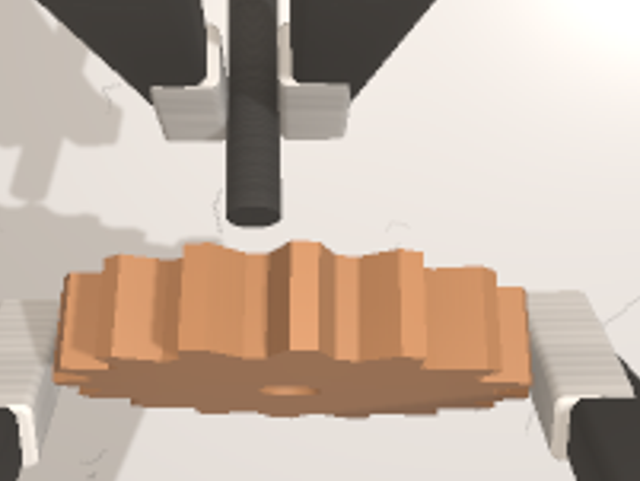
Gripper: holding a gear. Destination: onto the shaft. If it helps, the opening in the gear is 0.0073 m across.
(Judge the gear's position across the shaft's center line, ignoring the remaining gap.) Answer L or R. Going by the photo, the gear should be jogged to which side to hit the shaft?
L
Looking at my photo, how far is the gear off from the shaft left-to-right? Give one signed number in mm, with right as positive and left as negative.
+4.5 mm
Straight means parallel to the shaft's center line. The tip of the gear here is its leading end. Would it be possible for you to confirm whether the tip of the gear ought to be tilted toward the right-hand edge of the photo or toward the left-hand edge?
It ought to be tilted toward the left-hand edge.
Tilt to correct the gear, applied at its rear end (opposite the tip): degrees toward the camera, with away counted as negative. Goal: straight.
6°
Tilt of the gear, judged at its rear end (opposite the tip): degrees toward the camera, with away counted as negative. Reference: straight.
-6°
